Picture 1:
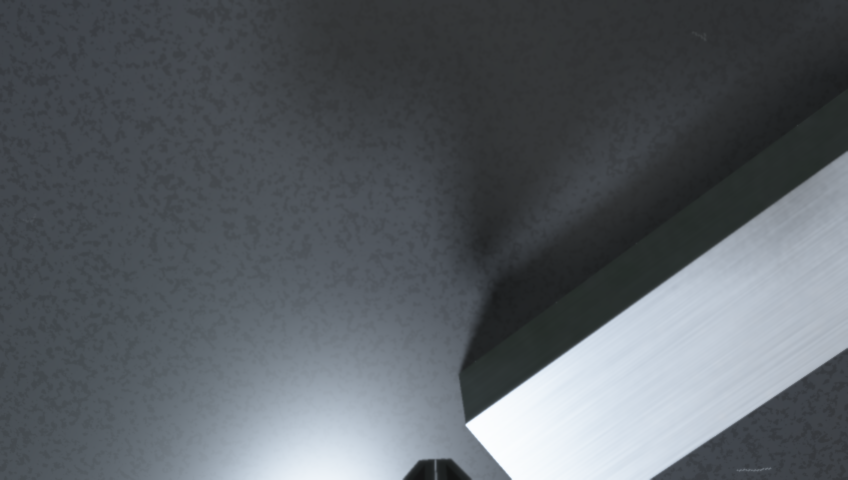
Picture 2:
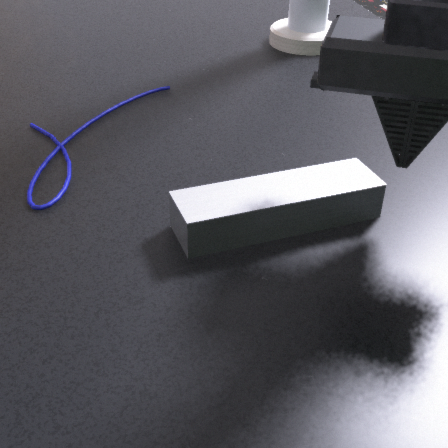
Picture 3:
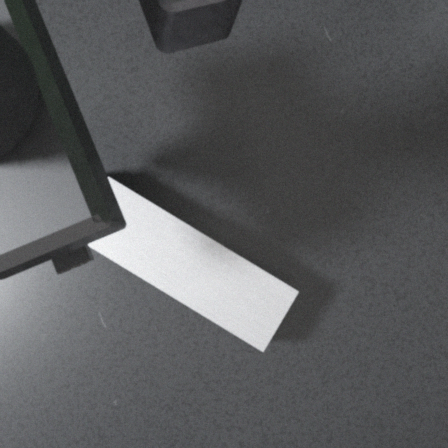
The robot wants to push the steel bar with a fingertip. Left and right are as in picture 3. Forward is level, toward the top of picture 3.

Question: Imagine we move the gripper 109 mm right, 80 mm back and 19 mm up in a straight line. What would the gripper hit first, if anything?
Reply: Nothing
